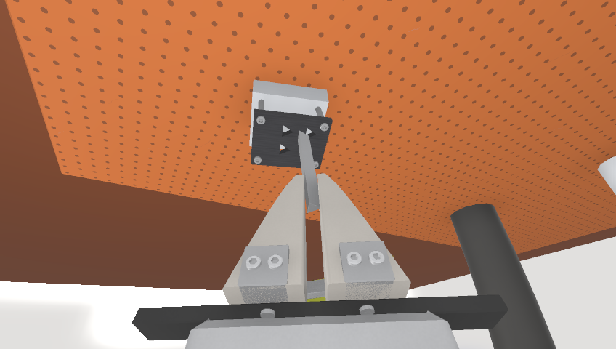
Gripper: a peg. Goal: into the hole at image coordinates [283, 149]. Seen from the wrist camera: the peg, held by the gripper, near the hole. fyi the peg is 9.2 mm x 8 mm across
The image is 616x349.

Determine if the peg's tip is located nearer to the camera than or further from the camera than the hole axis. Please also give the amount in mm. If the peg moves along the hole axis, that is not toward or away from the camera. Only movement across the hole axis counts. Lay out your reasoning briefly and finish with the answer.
Tip at [301, 135], hole at [283, 149]
Gap along the axis ≈ 10.2 mm
Pushed straight in, it lands at [300, 128]
Its miss has a component of 18.5 px nearer to the camera
Scale that way ≈ 1.09 px/mm
Offset = 18.5 / 1.09 = 17.0 mm
Answer: 17.0 mm nearer

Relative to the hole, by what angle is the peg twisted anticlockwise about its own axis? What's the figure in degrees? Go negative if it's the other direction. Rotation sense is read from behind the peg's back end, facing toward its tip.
+4

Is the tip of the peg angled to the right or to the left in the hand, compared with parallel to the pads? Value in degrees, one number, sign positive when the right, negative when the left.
-4

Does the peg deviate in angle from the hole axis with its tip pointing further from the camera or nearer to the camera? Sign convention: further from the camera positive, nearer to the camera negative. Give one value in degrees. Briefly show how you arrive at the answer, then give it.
Tip at [301, 135]
50 mm back along its center line: [308, 182]
If it were straight, that would be at [310, 177]
The difference has a component of 4.0 px further from the camera
At about 1.26 px/mm, that's 4.0 / 1.26 = 3.2 mm
Its back end leans asin(3.2 / 50) = 4° that way, so its tip points nearer to the camera
Answer: -4
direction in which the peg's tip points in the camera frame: [-0.09, -0.69, 0.72]
